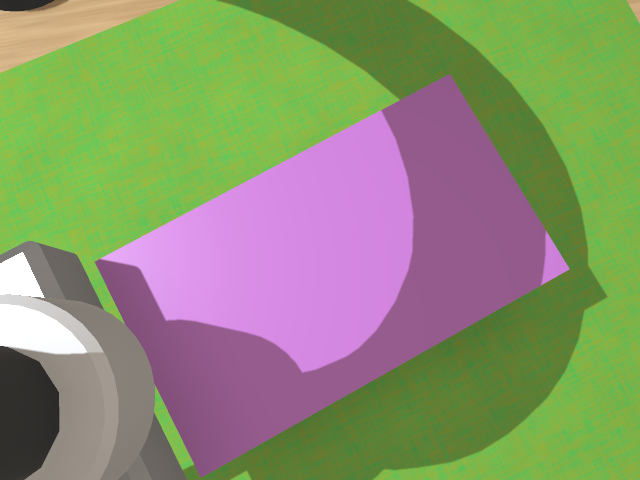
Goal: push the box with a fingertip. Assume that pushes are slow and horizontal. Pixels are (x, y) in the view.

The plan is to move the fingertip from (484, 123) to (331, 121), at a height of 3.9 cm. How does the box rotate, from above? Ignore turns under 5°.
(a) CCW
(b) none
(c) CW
a
